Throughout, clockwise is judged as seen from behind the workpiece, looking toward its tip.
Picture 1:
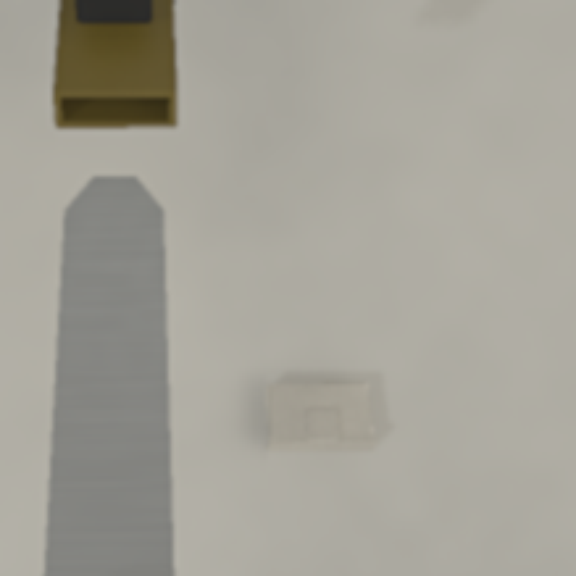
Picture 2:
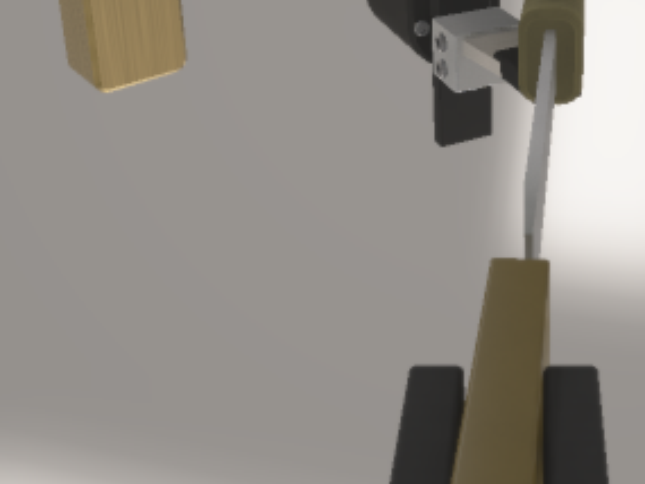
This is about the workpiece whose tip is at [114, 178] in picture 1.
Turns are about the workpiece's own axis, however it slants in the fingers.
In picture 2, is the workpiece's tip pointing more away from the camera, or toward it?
toward

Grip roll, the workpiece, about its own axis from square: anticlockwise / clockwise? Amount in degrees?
0 degrees
